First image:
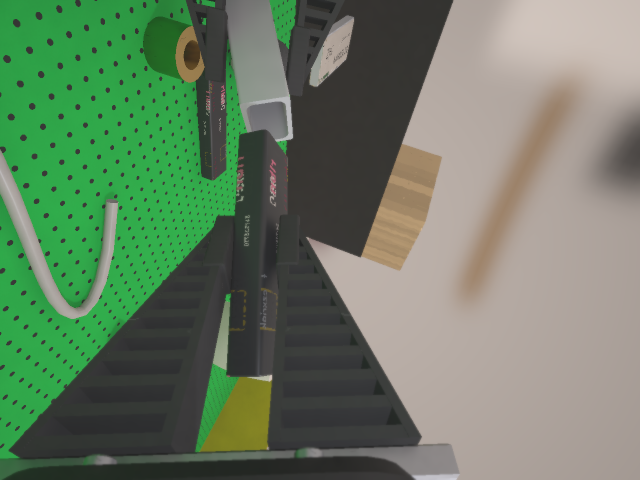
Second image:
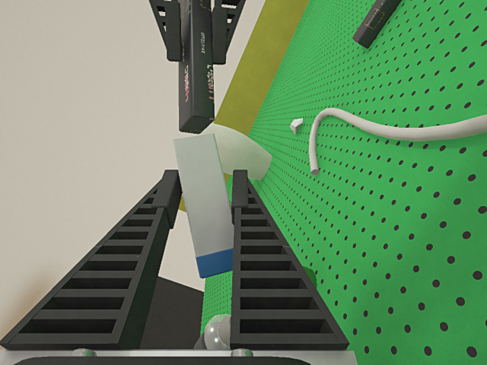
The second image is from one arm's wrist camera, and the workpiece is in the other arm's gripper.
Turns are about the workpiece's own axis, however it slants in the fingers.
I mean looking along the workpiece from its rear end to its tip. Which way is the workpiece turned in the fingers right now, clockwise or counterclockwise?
Counterclockwise
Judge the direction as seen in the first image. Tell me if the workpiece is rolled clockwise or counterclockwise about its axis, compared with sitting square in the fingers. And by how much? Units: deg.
Counterclockwise, 17.8 deg
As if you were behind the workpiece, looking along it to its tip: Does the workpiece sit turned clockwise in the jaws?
No
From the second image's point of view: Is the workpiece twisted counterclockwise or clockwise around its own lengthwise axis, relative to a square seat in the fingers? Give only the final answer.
Clockwise
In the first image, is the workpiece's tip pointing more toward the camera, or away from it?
Away
